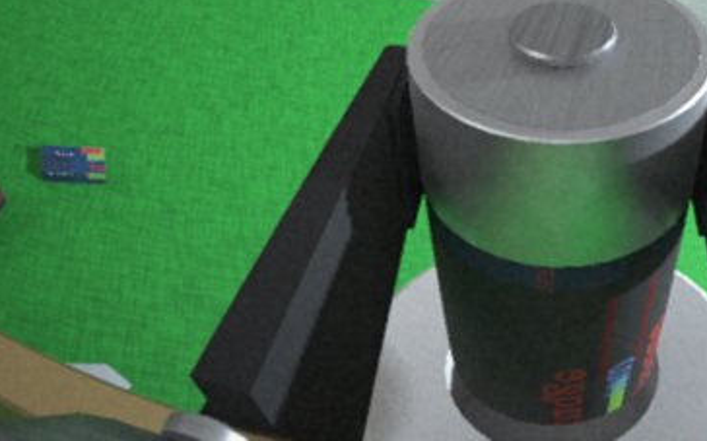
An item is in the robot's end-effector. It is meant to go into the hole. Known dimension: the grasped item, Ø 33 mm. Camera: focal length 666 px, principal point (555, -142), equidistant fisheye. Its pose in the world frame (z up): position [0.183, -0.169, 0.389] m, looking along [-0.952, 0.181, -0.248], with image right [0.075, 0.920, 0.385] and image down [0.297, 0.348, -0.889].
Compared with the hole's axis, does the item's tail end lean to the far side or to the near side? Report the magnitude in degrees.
0°

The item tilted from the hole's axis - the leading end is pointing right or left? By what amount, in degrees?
0°

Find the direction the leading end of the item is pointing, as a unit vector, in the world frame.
[0.00, 0.37, -0.93]

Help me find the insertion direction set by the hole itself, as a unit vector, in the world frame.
[0.00, 0.37, -0.93]

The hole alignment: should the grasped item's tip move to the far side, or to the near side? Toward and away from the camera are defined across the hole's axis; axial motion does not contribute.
Near side

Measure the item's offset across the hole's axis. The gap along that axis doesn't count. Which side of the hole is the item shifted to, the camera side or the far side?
The far side, 1.1 mm.

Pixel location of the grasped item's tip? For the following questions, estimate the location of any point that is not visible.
(553, 340)

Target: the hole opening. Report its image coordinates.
(552, 366)

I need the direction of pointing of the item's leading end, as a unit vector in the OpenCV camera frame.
[-0.02, 0.95, 0.30]

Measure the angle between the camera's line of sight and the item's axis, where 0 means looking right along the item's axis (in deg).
31°

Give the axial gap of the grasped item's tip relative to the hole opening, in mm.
7.3 mm

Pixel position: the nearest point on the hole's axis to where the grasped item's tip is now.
(553, 345)

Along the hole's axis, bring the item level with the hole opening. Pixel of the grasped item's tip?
(552, 361)
